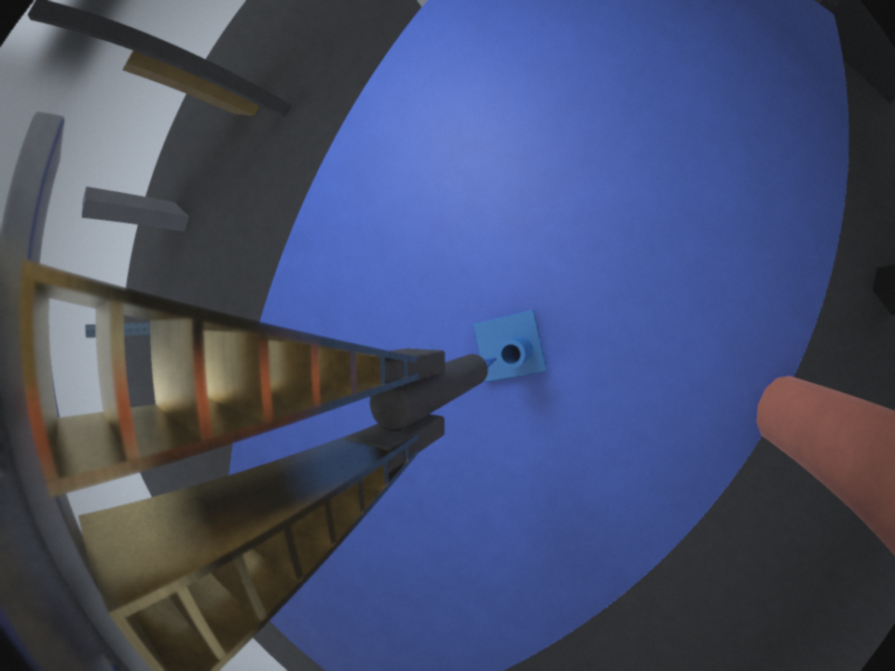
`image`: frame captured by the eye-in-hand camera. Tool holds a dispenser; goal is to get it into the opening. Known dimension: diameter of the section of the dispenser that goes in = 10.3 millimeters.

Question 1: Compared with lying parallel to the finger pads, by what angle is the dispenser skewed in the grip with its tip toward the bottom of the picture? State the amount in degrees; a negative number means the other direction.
-2
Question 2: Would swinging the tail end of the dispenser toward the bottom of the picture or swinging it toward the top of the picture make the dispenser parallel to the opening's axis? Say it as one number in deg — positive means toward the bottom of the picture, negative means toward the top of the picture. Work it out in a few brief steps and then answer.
Tip at (495, 359)
50 mm back along its center line: (466, 372)
If it were straight, that would be at (470, 369)
The difference has a component of 3.2 px toward the bottom of the picture
At about 1.91 px/mm, that's 3.2 / 1.91 = 1.7 mm
Its tail end leans asin(1.7 / 50) = 2° that way, so its tip points toward the top of the picture
Answer: -2
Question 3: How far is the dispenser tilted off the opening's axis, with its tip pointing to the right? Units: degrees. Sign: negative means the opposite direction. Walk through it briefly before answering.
Tip at (495, 359)
50 mm back along its center line: (466, 372)
If it were straight, that would be at (470, 369)
The difference has a component of 4.6 px to the left
At about 1.83 px/mm, that's 4.6 / 1.83 = 2.5 mm
Its tail end leans asin(2.5 / 50) = 3° that way, so its tip points to the right
Answer: 3
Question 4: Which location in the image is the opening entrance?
(510, 354)
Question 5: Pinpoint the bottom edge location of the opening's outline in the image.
(510, 364)
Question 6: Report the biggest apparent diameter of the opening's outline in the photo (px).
20
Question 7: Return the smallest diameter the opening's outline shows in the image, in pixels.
19
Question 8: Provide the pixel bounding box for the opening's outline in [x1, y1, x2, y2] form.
[501, 344, 520, 364]
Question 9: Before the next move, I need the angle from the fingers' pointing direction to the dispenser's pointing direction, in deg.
2
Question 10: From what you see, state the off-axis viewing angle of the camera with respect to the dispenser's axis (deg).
19
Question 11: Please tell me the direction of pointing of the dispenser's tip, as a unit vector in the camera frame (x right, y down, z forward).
[0.43, -0.07, 0.90]
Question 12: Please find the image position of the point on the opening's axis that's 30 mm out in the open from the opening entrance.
(501, 358)
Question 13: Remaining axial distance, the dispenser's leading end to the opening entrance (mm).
Hard to tell from nearly end-on: roughly 11 to 37 mm. A look from the side would help.
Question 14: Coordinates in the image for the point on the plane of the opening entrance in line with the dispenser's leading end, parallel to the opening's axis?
(505, 354)
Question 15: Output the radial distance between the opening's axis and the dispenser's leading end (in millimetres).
4.4
